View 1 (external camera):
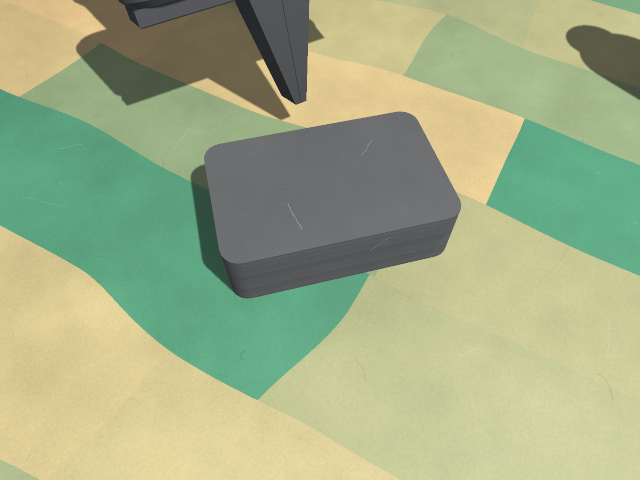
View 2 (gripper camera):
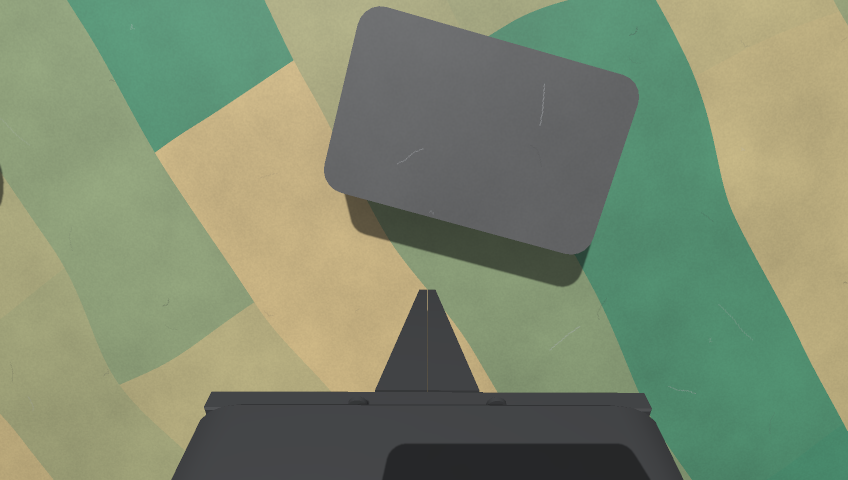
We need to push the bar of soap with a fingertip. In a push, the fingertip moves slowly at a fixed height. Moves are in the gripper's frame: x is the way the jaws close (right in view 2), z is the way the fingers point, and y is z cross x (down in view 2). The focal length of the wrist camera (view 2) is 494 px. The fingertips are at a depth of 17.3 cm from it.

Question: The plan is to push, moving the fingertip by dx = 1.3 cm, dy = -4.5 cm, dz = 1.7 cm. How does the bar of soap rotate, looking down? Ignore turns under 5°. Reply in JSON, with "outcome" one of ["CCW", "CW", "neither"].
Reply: {"outcome": "neither"}

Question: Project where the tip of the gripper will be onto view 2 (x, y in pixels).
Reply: (466, 169)

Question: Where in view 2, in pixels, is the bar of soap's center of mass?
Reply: (475, 136)
